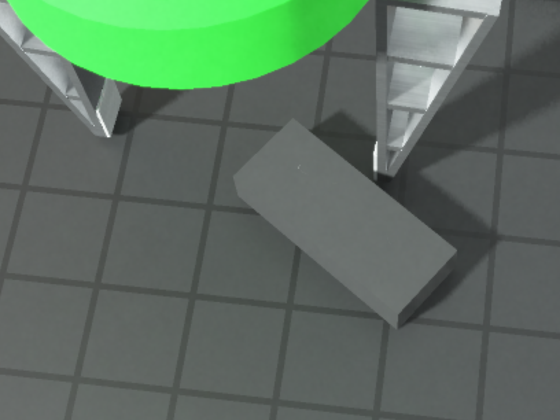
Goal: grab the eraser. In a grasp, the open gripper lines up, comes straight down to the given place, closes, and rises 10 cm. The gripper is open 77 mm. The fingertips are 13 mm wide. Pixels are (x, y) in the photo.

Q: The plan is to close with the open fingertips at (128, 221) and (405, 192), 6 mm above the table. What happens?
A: It's held firmly, and lifts cleanly.
